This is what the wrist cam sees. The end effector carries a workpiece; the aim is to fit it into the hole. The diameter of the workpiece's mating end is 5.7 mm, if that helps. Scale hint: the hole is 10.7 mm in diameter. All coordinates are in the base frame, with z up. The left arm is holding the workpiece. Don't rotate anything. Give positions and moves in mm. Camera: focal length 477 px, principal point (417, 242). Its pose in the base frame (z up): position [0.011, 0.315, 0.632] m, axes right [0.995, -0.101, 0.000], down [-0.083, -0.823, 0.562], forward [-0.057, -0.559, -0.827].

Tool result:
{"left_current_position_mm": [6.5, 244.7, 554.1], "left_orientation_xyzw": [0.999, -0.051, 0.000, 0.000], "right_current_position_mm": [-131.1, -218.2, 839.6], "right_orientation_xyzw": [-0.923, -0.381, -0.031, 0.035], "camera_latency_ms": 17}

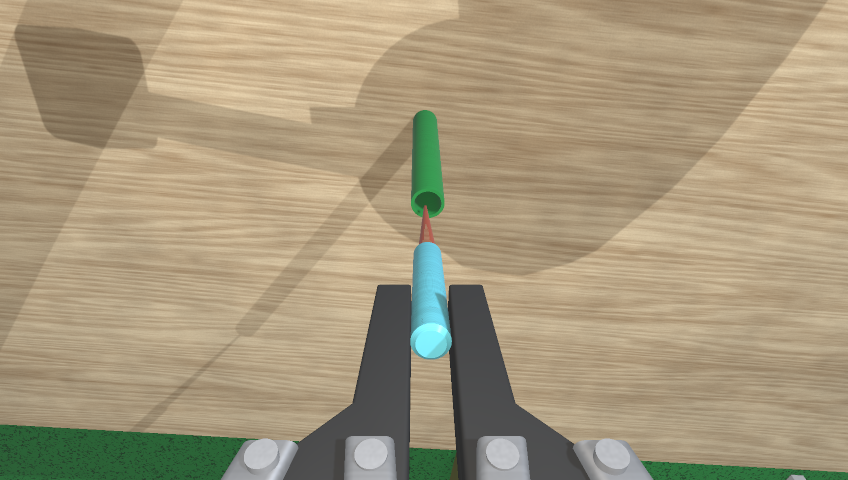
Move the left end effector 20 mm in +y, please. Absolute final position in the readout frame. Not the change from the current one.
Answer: [6.5, 264.7, 554.1]
